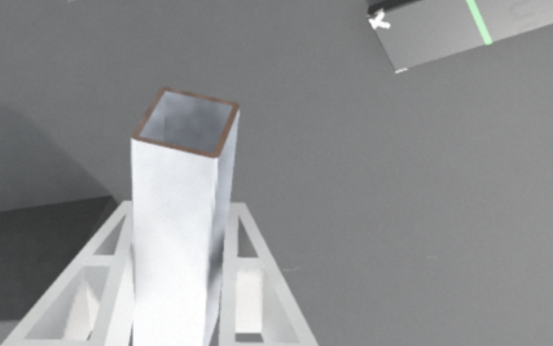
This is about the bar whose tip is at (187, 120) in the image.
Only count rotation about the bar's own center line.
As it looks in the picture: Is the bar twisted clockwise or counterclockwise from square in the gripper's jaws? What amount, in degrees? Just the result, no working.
clockwise, 13 degrees
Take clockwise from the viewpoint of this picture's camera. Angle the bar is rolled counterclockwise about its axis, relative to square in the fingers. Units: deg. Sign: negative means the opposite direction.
-13
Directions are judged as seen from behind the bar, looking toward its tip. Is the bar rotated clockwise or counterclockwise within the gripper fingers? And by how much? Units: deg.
counterclockwise, 13 degrees
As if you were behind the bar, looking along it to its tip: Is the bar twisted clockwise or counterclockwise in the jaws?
counterclockwise
